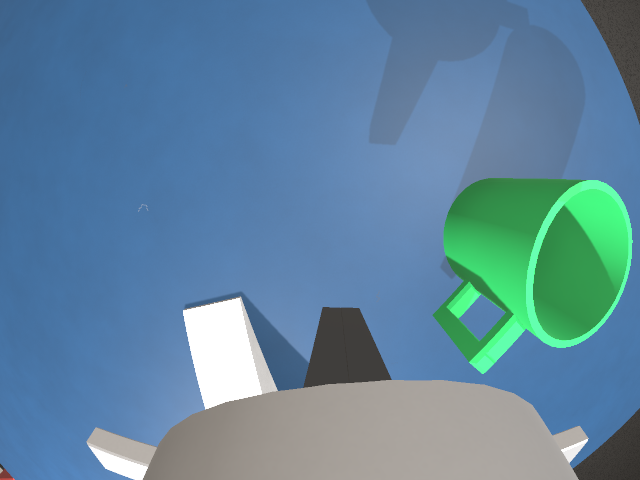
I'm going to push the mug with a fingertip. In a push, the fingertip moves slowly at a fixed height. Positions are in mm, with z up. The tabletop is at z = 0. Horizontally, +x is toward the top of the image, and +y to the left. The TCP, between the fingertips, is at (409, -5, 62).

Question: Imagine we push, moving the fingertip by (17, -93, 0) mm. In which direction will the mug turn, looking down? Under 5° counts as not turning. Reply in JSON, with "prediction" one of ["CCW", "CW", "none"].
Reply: {"prediction": "none"}
